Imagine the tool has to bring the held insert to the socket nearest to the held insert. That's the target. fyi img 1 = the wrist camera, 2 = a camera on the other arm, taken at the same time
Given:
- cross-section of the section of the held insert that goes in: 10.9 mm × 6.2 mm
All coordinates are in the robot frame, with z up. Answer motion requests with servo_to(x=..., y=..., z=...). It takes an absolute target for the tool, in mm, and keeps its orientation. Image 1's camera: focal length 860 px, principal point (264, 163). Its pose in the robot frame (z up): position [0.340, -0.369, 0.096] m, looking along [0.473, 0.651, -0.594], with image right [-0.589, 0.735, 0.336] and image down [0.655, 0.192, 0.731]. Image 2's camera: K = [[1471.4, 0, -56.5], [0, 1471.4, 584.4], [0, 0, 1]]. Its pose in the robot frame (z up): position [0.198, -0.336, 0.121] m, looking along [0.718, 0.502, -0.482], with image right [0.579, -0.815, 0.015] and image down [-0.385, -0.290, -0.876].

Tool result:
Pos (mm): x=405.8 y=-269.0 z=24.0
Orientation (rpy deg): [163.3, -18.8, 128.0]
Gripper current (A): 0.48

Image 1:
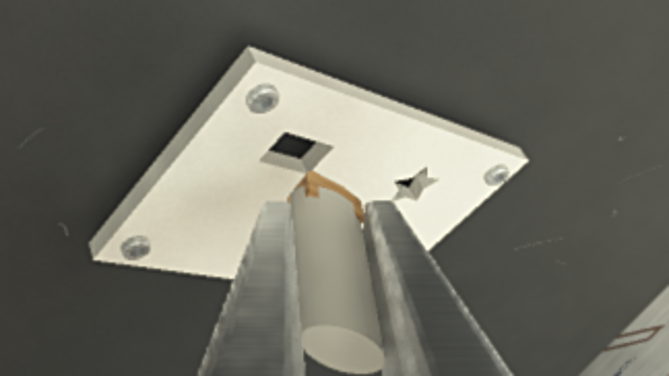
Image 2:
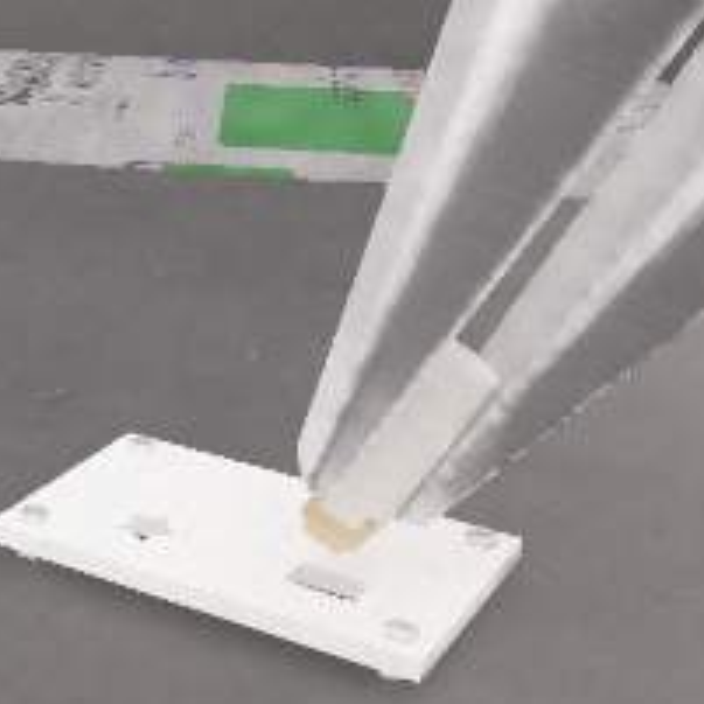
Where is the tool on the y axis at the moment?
-269.0 mm
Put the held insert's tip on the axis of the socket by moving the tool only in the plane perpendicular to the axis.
servo_to(x=406.7, y=-270.3, z=24.0)
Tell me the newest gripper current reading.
0.48 A
